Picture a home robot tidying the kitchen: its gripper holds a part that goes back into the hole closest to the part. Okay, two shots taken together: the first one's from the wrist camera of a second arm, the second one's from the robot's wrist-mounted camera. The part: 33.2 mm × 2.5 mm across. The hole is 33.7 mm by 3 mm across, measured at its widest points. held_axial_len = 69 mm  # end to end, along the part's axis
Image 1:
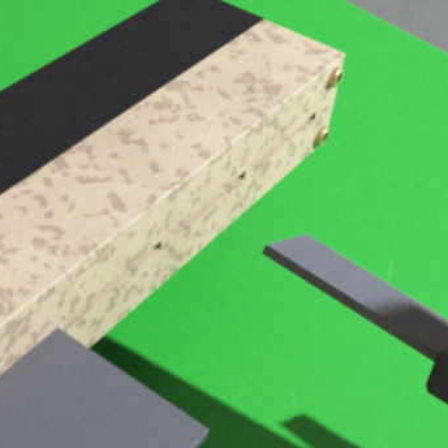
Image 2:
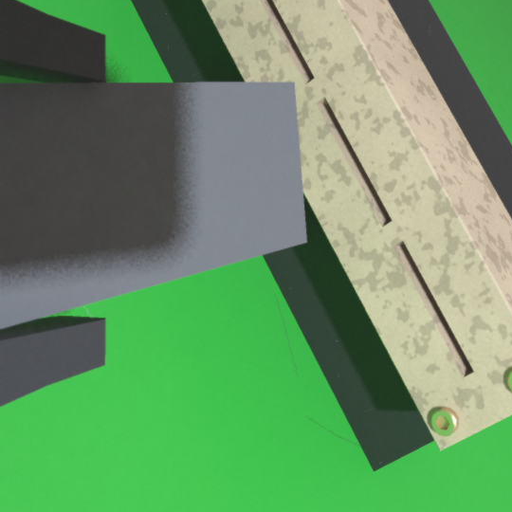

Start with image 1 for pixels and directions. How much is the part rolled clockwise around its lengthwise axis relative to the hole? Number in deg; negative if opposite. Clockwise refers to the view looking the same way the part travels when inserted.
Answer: +30
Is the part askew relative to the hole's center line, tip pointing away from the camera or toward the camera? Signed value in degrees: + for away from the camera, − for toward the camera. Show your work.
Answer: Tip at (284, 242)
30 mm back along its center line: (389, 307)
If it were straight, that would be at (392, 300)
The difference has a component of 2.0 px away from the camera
At about 0.8 px/mm, that's 2.0 / 0.8 = 2.5 mm
Its back end leans asin(2.5 / 30) = 5° that way, so its tip points toward the camera
Answer: -5
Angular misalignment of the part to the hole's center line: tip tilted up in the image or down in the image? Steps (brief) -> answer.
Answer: Tip at (284, 242)
30 mm back along its center line: (389, 307)
If it were straight, that would be at (392, 300)
The difference has a component of 7.3 px down in the image
At about 4.15 px/mm, that's 7.3 / 4.15 = 1.8 mm
Its back end leans asin(1.8 / 30) = 3° that way, so its tip points up in the image
Answer: Up
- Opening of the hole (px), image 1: (210, 203)
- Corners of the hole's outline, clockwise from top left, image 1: (174, 230), (246, 170), (244, 178), (172, 238)
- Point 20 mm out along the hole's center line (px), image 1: (275, 238)
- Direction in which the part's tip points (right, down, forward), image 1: [-0.77, -0.48, 0.41]
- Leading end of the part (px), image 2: (296, 163)
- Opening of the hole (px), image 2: (353, 161)
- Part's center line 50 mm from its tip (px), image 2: (83, 193)
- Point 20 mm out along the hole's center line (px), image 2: (303, 163)
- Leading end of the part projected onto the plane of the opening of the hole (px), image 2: (354, 160)
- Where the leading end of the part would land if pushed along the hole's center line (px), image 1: (210, 202)
